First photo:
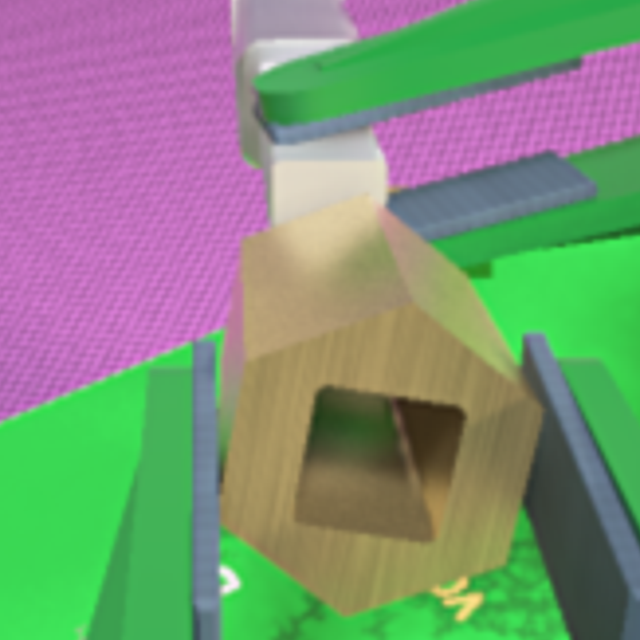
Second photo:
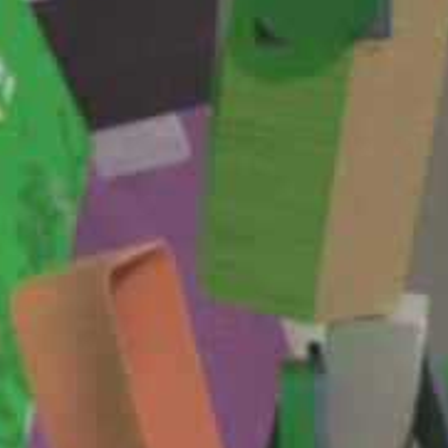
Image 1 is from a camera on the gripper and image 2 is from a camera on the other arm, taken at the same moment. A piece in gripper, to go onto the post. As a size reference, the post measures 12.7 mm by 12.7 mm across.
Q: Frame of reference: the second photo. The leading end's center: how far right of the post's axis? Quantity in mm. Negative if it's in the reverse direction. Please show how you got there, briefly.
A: Leading end at [292, 286], post at [378, 305]
Gap along the axis ≈ 2.0 mm
Pushed straight on, it lands at [291, 300]
Its miss has a component of 87.1 px left
Scale that way ≈ 7.37 px/mm
Offset = 87.1 / 7.37 = 11.8 mm
Answer: -11.8
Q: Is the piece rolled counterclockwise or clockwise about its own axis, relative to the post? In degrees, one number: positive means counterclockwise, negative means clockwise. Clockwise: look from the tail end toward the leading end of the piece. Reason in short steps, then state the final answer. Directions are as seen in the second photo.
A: Across its leading end, its midline runs from [200, 264] to [391, 310]
Matched to the post, that would run from [193, 268] to [394, 305]
So it's rolled about 10° clockwise
Answer: -10
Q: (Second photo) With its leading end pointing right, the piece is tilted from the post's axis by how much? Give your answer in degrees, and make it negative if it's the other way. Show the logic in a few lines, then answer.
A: Leading end at [292, 286]
30 mm back along its center line: [324, 55]
If it were straight, that would be at [301, 53]
The difference has a component of 23.8 px right
At about 8.12 px/mm, that's 23.8 / 8.12 = 2.9 mm
Its tail end leans asin(2.9 / 30) = 6° that way, so its leading end points left
Answer: -6
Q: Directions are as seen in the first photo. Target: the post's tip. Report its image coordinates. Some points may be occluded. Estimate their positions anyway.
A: [328, 215]
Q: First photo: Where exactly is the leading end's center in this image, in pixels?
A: [341, 318]
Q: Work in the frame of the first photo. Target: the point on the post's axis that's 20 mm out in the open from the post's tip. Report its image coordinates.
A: [343, 280]
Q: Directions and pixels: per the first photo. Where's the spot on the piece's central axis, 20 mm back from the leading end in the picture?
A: [355, 376]
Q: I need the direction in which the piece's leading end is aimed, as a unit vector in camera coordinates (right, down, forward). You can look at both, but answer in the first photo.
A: [0.01, -0.32, 0.95]
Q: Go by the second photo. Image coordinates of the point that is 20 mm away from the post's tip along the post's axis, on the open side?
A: [390, 155]
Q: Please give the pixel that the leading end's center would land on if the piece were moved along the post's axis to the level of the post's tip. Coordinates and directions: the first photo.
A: [339, 311]
